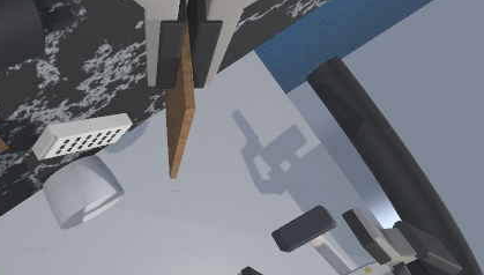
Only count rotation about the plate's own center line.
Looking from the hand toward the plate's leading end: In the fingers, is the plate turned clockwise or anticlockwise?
anticlockwise

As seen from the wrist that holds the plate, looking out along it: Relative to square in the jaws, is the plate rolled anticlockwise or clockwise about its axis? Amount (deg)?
1.6° anticlockwise

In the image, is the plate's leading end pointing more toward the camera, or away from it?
away

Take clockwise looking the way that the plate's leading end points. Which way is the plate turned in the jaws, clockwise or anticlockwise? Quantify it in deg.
1.6° anticlockwise
